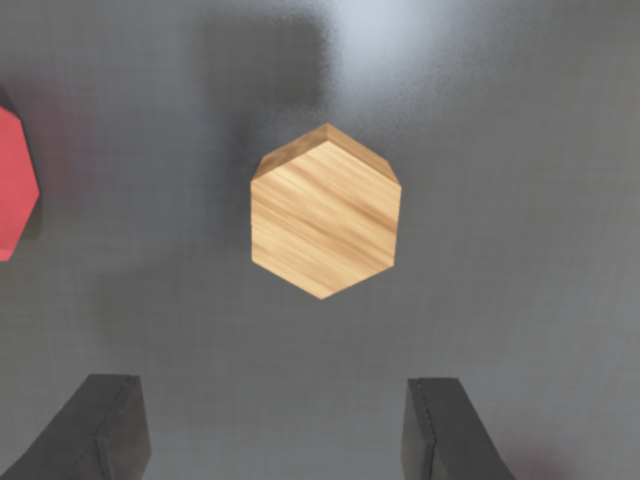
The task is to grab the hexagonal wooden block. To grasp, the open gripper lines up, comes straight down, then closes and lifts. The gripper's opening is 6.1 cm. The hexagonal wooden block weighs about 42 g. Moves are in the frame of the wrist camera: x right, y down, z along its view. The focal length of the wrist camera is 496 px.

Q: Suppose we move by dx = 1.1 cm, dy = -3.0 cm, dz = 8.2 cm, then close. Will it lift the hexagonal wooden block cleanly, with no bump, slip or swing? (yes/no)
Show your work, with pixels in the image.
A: Open fingertips: (244, 270) and (395, 271)
Their height above the table: 0.6 cm
Way in: clear.
The fingers overlap it by 3.0 cm from their tips.
They meet a corner or a slope.
That's too steep for friction to hold.
Answer: no
